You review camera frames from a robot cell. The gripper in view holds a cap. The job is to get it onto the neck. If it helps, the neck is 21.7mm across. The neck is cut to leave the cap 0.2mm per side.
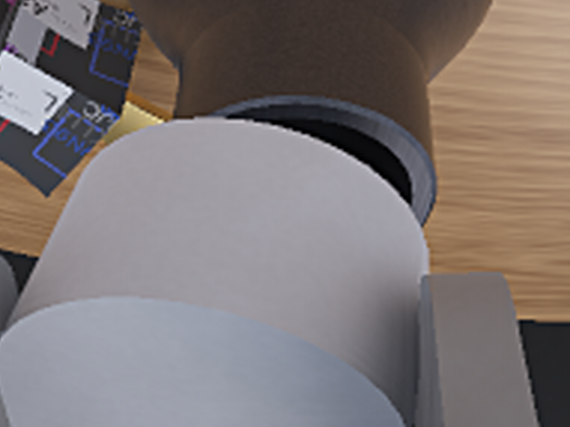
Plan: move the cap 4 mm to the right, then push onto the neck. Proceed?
Not yet. Tilt the cap's tail end 7.2° to the right and 3.9° away from the viewer, pivoting on its leading end. Then make that move, and slide it straight on.
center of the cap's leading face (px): [246, 250]
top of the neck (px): [299, 196]
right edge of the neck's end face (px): [431, 201]
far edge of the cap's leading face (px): [240, 356]
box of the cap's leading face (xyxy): [72, 115, 427, 359]
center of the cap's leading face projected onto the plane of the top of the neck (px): [251, 191]
